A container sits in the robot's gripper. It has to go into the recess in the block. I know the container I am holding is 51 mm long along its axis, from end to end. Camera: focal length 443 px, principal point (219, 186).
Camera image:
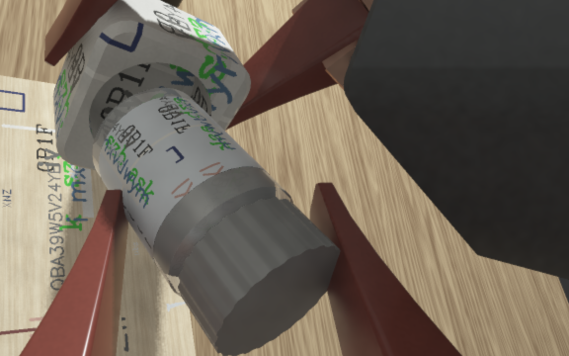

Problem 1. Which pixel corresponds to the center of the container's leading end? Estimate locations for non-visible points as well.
(146, 137)
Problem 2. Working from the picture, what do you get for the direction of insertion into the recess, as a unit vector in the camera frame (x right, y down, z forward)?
[-0.29, -0.67, 0.68]
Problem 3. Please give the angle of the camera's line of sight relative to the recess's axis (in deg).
36
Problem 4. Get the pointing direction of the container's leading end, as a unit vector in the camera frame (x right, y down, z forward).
[-0.54, -0.61, 0.59]
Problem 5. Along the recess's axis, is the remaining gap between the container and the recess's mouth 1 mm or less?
no
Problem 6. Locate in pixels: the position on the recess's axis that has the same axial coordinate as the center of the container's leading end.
(162, 150)
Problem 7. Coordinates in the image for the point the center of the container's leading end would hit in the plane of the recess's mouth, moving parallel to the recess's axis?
(137, 105)
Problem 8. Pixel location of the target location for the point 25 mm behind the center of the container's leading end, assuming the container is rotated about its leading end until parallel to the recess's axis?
(168, 213)
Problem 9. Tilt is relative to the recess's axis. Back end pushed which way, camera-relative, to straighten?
Toward the camera.
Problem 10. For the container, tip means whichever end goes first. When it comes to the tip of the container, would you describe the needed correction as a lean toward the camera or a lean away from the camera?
Away
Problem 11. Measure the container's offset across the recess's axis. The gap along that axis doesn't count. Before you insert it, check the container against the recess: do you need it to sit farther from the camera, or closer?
Farther
